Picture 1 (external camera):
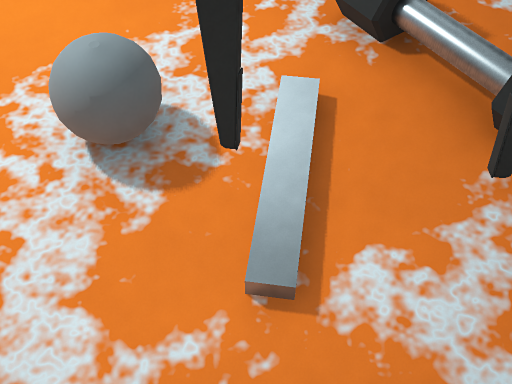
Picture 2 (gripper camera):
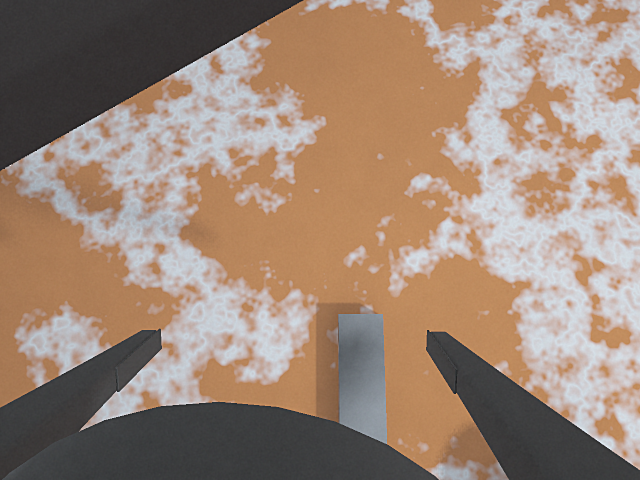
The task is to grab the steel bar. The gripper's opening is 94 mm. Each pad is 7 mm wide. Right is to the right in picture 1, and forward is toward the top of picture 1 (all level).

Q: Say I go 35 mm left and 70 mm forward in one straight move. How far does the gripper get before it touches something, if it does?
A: All the way
